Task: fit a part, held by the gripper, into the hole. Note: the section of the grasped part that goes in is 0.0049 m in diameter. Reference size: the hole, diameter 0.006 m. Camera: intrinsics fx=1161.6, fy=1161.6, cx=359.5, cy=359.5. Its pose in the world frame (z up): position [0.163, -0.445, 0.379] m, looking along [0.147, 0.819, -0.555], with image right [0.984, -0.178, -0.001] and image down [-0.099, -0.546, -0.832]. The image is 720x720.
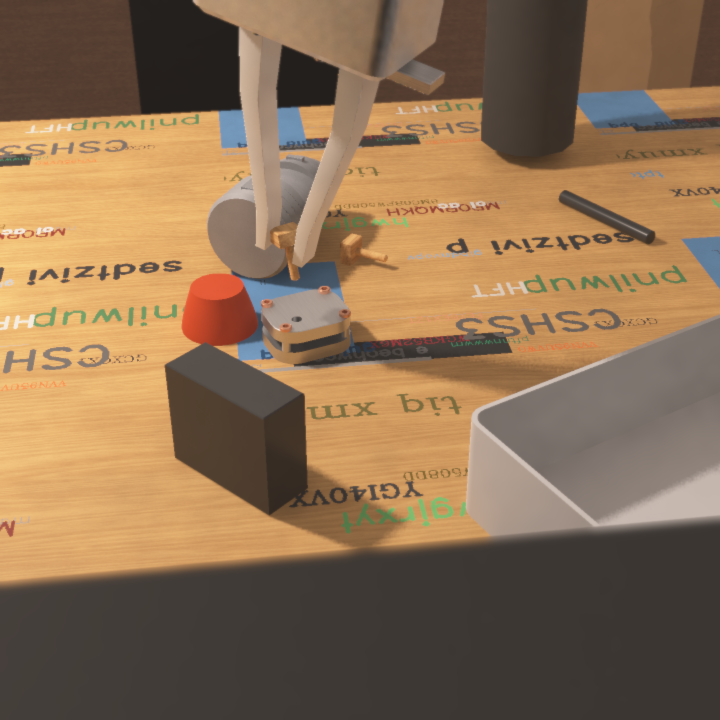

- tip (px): [295, 279]
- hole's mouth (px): [296, 319]
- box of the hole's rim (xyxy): [291, 316, 302, 322]
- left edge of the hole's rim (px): [291, 319]
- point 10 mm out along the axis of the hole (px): [296, 303]
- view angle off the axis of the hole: 58.4°
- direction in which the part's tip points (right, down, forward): [0.16, 0.90, 0.41]
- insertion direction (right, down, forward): [0.00, 0.83, 0.55]
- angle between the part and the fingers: 24.3°
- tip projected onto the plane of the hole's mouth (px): [297, 318]
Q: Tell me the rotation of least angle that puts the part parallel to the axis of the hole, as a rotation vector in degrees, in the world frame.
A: [10, 7, 0]
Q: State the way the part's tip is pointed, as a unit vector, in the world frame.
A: [0.13, -0.18, -0.98]
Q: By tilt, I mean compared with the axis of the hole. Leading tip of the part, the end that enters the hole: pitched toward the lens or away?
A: Toward the lens
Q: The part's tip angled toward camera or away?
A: toward
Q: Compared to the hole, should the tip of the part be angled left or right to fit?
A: Left.
